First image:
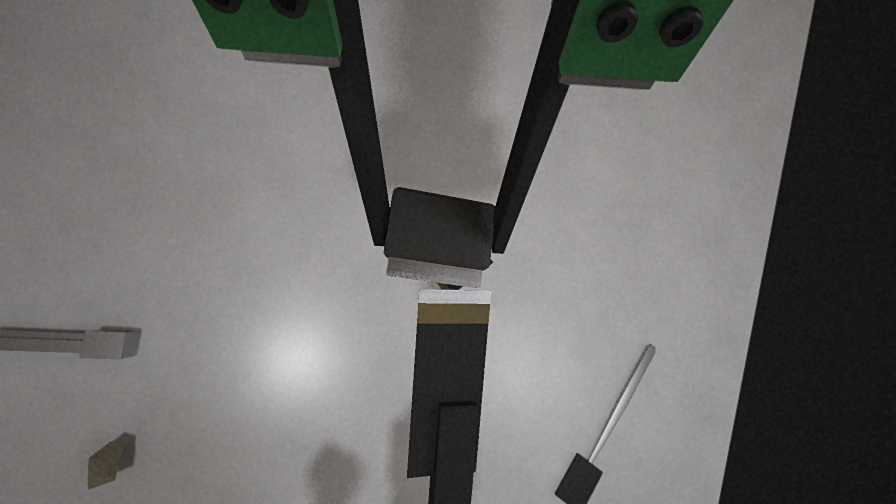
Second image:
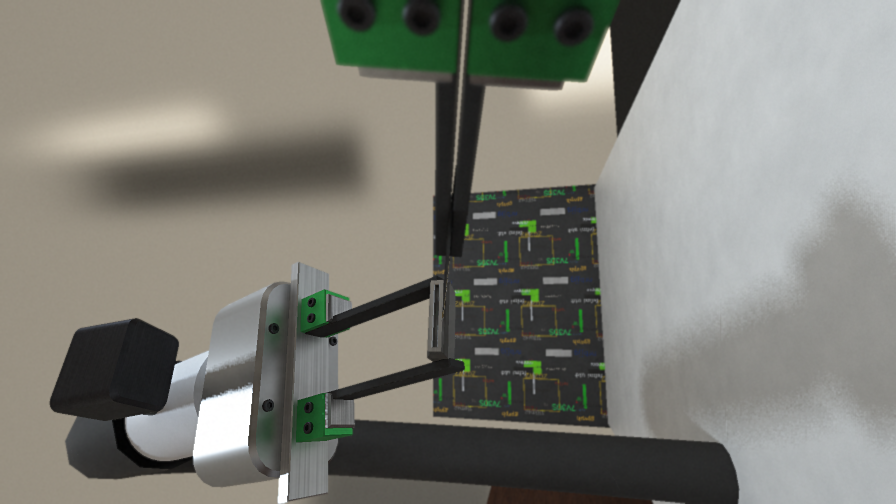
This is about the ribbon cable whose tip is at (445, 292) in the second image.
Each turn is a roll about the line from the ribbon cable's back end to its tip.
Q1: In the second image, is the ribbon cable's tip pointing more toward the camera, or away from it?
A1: Away
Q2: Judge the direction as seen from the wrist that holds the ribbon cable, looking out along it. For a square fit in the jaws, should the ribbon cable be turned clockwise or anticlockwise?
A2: Anticlockwise
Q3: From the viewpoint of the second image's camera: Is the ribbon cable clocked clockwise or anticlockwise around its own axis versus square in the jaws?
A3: Clockwise
